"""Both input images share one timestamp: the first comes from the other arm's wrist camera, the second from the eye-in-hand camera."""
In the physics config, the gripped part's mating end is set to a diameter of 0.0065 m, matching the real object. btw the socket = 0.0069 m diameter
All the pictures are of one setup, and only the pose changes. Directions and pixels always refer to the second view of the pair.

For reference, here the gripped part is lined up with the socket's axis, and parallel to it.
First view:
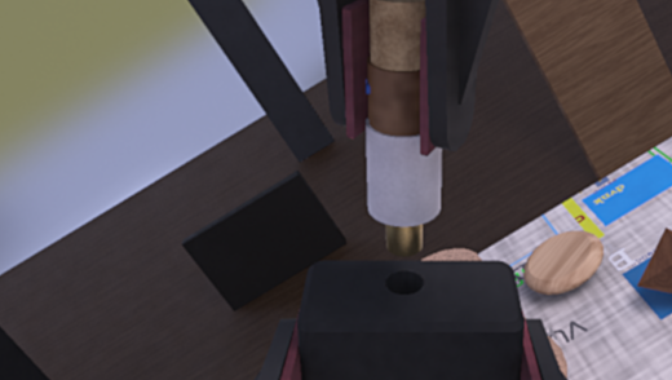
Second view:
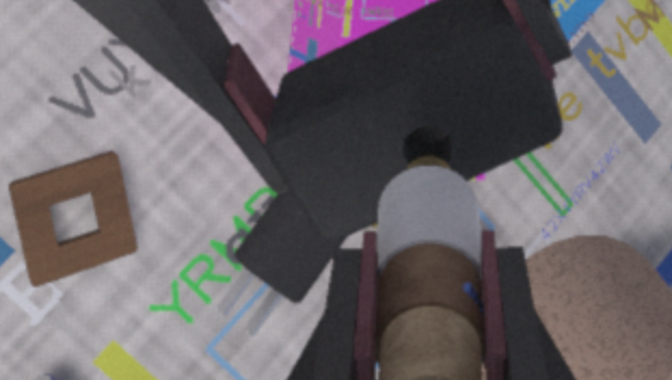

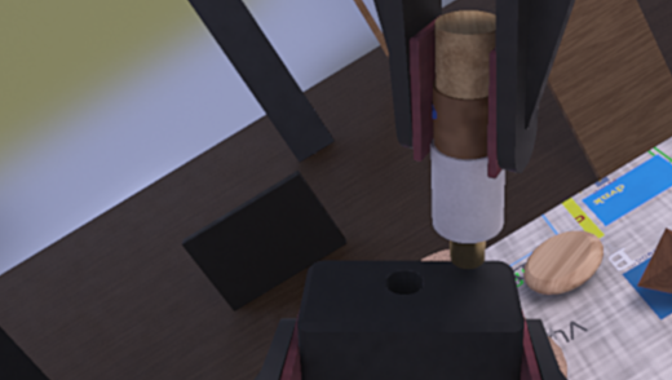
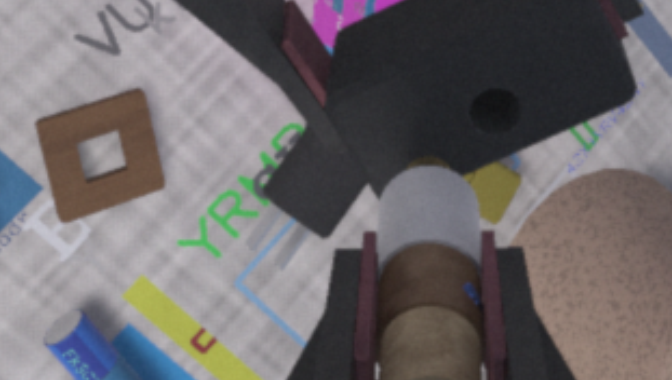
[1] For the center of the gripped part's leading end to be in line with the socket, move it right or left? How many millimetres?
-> Right, 9 mm
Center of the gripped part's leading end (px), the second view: [428, 177]

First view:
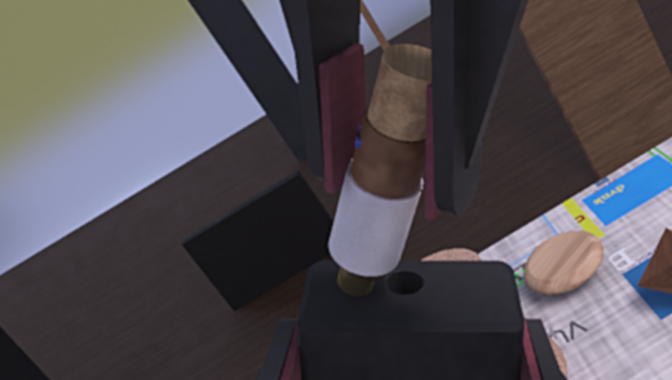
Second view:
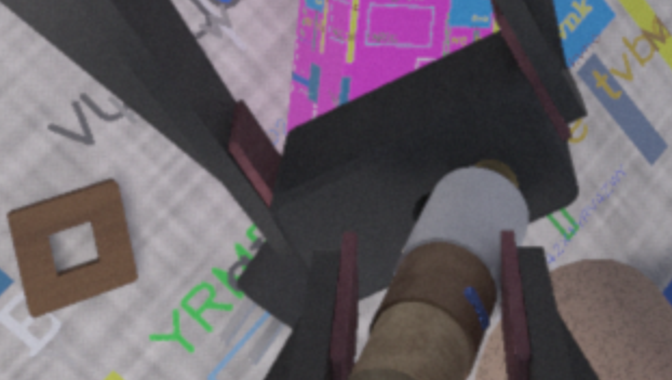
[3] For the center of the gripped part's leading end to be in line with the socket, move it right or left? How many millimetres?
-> Left, 7 mm
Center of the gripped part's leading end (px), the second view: [493, 181]

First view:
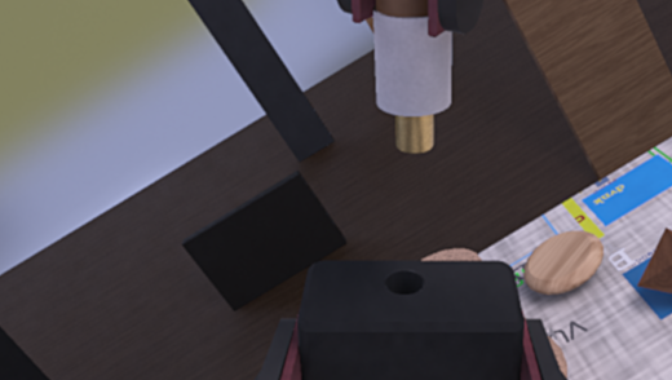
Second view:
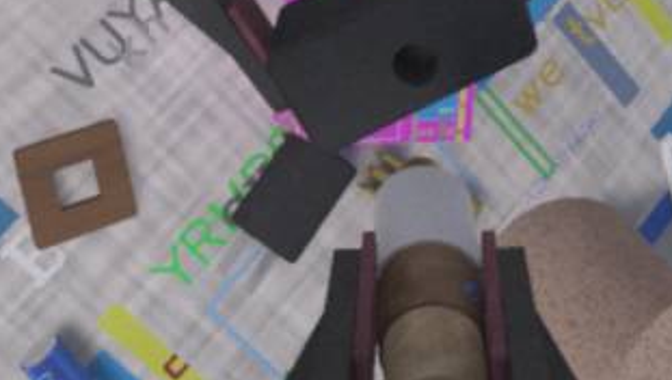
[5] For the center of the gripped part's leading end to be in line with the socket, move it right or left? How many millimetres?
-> 0 mm
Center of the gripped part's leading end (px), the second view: [420, 177]
